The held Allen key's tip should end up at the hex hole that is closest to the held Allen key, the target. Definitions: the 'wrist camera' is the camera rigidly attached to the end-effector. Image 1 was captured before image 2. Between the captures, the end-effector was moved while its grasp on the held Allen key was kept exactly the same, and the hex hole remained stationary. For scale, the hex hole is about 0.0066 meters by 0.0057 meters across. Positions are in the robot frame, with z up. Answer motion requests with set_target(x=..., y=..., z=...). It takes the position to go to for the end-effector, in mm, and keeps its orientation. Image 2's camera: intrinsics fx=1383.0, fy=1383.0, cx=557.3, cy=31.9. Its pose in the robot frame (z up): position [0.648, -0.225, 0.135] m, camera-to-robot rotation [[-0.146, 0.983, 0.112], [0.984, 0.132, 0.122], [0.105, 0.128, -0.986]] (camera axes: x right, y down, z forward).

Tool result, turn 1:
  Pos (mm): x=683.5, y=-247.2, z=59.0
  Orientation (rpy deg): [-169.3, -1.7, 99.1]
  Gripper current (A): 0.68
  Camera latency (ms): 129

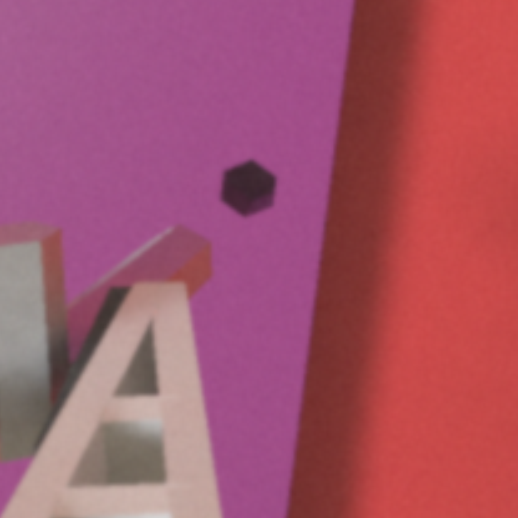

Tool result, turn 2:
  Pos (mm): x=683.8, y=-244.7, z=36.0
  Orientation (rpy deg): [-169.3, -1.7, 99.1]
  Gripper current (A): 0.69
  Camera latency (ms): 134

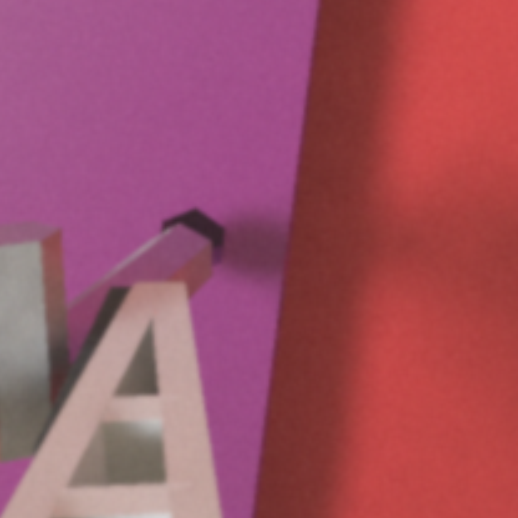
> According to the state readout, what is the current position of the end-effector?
x=683.8, y=-244.7, z=36.0

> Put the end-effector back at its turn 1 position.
set_target(x=683.5, y=-247.2, z=59.0)

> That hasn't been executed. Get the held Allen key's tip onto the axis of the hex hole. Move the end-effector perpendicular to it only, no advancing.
set_target(x=683.9, y=-244.7, z=36.0)
